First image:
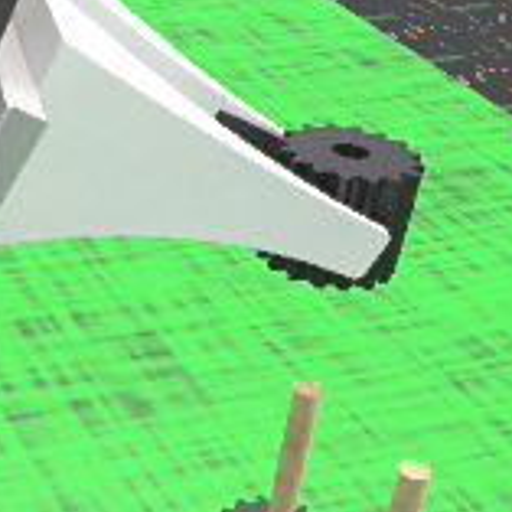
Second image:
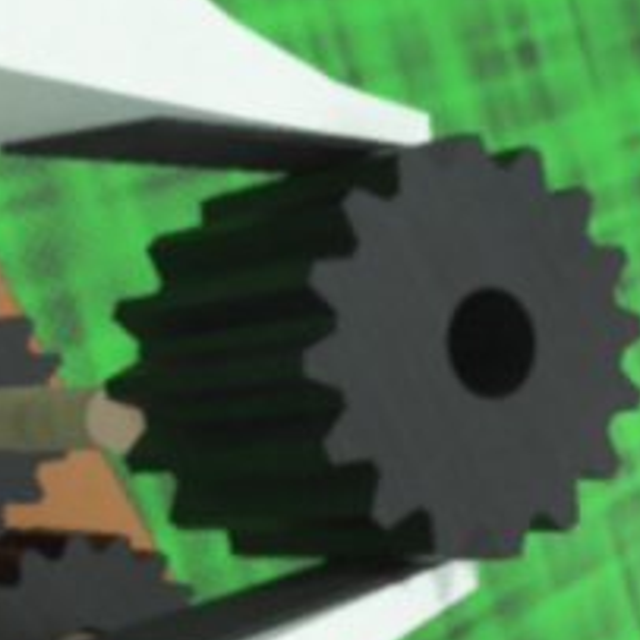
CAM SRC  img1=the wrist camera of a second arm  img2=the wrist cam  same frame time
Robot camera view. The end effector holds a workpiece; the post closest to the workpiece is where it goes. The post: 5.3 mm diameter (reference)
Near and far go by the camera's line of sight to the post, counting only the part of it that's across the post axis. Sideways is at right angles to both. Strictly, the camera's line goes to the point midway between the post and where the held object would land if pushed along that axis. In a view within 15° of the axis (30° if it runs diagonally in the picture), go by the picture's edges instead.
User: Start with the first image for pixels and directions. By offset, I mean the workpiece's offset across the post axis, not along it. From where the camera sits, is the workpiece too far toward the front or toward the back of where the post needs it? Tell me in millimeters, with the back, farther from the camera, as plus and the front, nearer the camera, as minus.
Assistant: +2.5 mm
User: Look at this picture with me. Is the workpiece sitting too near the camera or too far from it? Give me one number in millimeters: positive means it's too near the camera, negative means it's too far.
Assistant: -2.5 mm
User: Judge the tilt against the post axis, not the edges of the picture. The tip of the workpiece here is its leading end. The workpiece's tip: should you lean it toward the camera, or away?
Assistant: away
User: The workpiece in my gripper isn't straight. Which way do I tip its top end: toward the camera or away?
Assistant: Toward the camera.
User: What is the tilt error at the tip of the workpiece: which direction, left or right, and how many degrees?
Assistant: Left, 2°
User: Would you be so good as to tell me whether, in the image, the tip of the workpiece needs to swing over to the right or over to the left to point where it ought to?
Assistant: It needs to swing 2° over to the right.
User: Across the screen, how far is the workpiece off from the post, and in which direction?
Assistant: 2.1 mm to the left
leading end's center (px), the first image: (323, 257)
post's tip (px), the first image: (307, 388)
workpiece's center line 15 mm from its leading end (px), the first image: (342, 182)
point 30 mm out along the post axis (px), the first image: (337, 251)
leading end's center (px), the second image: (288, 368)
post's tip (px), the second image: (120, 416)
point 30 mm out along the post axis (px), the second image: (329, 412)
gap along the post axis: 26.9 mm
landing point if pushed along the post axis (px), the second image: (106, 378)
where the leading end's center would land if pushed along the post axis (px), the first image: (298, 378)
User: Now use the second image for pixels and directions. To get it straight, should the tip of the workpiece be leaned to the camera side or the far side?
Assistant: Lean it 3° to the far side.
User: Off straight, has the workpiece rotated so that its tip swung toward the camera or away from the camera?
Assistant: Toward the camera
